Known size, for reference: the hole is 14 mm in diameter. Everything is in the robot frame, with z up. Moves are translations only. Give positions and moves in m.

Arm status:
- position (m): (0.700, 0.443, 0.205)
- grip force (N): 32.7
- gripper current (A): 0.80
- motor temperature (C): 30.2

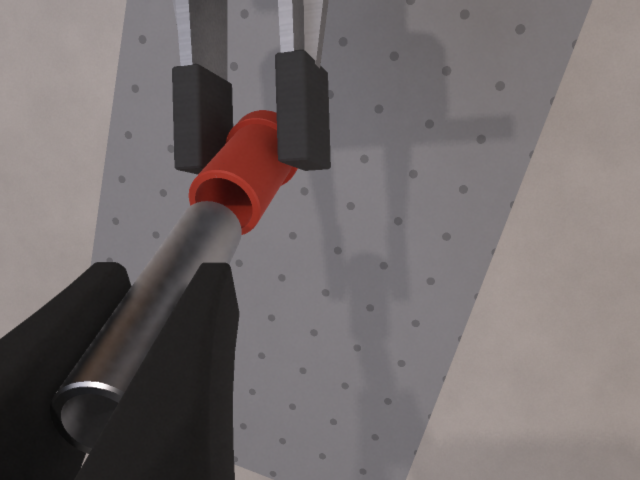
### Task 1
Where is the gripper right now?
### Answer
(0.700, 0.443, 0.205)

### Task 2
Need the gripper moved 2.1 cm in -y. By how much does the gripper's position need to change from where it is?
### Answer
(0.000, -0.021, 0.000)

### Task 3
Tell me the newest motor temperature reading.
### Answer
30.2 C
